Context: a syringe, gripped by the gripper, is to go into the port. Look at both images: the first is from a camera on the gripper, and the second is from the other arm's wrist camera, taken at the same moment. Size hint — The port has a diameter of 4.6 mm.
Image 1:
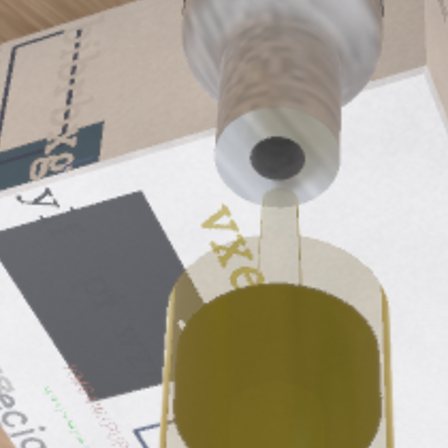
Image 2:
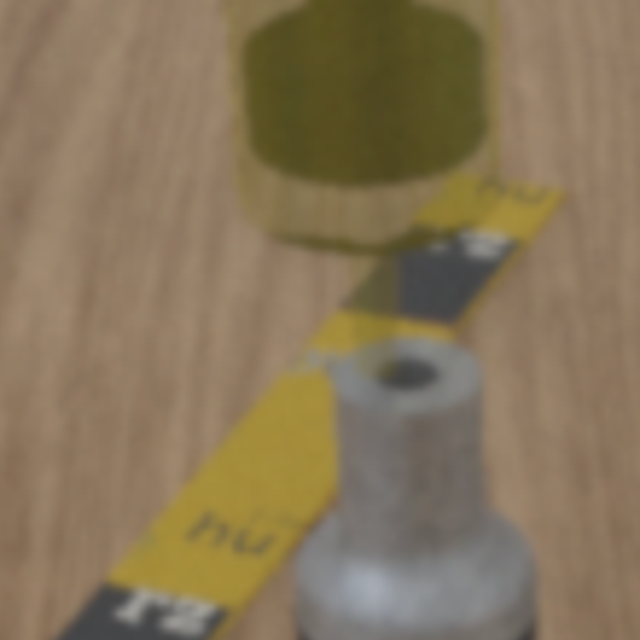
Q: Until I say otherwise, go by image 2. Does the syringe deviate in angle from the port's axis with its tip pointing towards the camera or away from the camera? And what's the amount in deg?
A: away, 1°
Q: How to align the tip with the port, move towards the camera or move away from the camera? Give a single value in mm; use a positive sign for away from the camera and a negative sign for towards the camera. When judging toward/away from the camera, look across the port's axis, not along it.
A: 2
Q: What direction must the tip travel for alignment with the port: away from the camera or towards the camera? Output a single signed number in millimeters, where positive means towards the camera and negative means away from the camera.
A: -2
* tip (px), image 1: (280, 201)
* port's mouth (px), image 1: (277, 158)
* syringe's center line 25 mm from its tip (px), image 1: (277, 420)
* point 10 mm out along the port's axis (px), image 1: (274, 238)
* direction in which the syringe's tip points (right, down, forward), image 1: [0.00, -0.78, 0.63]
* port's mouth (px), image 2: (407, 374)
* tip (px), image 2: (377, 368)
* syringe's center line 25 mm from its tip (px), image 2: (363, 39)
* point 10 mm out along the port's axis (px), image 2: (402, 249)
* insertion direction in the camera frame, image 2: [0.01, 0.85, 0.52]
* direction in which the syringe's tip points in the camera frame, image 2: [0.01, 0.84, 0.54]
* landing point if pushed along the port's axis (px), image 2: (378, 391)
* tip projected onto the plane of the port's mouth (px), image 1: (280, 186)
